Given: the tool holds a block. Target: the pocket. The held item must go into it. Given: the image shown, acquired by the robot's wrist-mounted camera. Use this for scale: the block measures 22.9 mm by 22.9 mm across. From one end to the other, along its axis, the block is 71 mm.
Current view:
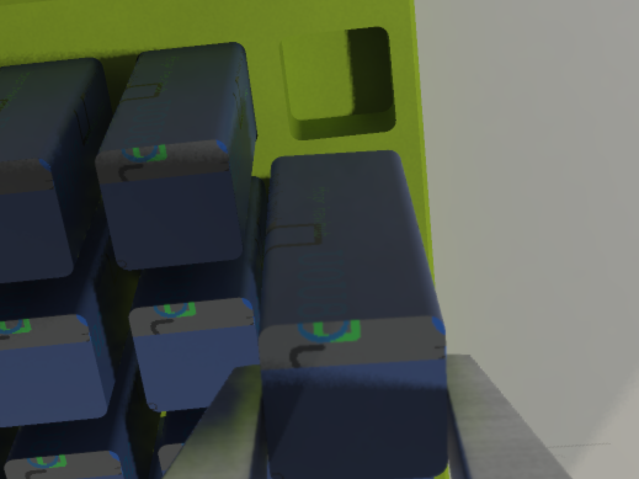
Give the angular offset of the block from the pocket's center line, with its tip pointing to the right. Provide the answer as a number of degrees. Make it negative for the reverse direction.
-1
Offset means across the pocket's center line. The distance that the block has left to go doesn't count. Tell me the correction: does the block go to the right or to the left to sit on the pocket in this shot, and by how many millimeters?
To the right, 1 millimeter
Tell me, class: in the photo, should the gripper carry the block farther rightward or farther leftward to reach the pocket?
It should carry it farther rightward.
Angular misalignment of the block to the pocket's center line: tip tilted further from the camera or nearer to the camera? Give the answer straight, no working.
further
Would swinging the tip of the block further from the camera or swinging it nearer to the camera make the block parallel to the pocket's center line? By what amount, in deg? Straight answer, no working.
nearer, 5°
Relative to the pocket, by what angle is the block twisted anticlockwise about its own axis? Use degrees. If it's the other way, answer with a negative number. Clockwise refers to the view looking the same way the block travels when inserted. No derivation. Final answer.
-3
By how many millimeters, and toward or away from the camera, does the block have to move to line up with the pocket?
6 mm toward the camera.
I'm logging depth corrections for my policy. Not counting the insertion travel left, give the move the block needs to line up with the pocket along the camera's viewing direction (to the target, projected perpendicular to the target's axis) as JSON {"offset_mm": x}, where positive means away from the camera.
{"offset_mm": -6}
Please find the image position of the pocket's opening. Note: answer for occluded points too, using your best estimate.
(338,84)
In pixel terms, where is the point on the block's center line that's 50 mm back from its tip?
(349,333)
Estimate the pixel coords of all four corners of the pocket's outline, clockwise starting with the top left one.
(277,37), (388,25), (397,130), (291,141)
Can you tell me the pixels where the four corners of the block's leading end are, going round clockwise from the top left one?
(269,156), (400,149), (404,270), (279,278)
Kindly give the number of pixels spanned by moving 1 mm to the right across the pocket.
4.6
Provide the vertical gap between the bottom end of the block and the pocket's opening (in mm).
56 mm
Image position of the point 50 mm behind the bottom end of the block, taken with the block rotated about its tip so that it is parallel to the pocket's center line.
(345,359)
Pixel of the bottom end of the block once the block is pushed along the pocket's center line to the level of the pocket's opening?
(334,110)
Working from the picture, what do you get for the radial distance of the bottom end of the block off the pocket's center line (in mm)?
6 mm
